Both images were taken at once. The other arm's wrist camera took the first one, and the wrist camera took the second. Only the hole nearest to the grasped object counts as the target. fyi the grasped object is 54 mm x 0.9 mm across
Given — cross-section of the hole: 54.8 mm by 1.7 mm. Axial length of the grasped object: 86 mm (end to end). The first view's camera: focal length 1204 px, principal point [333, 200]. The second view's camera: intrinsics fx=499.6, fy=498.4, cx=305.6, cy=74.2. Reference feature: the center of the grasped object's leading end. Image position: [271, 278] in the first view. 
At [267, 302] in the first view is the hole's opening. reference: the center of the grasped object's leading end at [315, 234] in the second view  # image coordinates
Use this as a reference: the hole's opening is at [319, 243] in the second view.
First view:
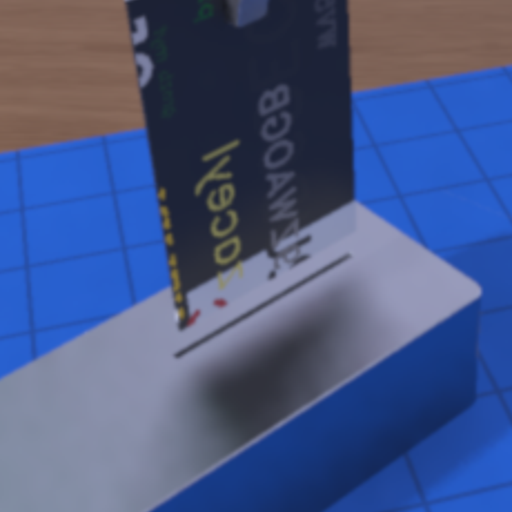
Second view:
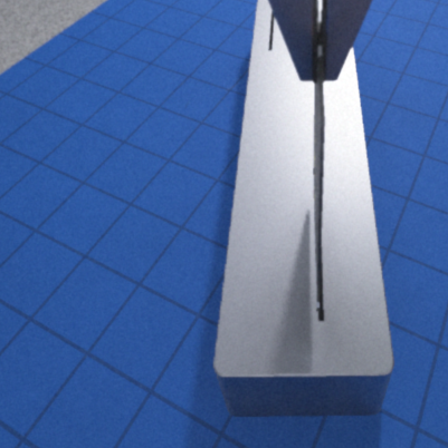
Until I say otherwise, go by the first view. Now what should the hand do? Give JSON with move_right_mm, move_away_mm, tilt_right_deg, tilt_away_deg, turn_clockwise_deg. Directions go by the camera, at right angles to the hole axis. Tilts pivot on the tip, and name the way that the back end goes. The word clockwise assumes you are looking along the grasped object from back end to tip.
{"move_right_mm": -1.6, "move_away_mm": 0.5, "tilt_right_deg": 0, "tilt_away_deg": 0, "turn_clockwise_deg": 0}
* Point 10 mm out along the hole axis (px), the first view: [264, 272]
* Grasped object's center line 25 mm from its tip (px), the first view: [263, 196]
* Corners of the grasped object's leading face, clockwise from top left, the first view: [183, 327], [350, 232], [352, 233], [185, 329]
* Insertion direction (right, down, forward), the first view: [0.04, 0.79, 0.61]
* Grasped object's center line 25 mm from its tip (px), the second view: [316, 191]
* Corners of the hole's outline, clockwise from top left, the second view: [315, 184], [319, 183], [324, 318], [318, 319]
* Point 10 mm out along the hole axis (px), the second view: [319, 228]
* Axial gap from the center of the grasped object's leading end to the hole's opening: 8.1 mm
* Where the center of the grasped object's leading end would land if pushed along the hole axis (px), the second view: [315, 246]
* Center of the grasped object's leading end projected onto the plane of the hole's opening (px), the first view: [273, 303]
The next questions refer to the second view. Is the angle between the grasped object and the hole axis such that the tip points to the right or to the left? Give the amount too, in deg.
0°
